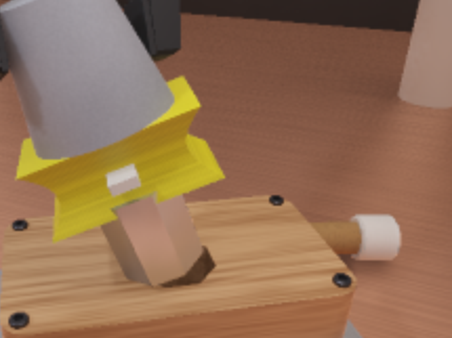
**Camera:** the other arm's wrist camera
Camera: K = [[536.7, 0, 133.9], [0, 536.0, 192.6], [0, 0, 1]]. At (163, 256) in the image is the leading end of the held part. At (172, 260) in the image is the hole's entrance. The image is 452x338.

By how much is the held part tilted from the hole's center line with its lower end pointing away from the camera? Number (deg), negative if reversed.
4

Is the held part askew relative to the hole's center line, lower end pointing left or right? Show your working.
Lower end at (163, 256)
50 mm back along its center line: (101, 117)
If it were straight, that would be at (167, 103)
The difference has a component of 65.8 px left
At about 3.77 px/mm, that's 65.8 / 3.77 = 17.5 mm
Its tail end leans asin(17.5 / 50) = 20° that way, so its lower end points right
So: Right

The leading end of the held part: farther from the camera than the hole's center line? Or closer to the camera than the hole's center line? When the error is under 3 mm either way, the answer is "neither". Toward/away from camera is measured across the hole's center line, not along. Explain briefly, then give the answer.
Lower end at (163, 256), hole at (172, 260)
Gap along the axis ≈ 4.4 mm
Pushed straight in, it lands at (163, 268)
Its miss has a component of 8.1 px closer to the camera
Scale that way ≈ 1.9 px/mm
Offset = 8.1 / 1.9 = 4.3 mm
So: Closer
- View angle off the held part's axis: 53°
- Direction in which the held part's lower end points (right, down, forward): [0.36, 0.79, 0.49]
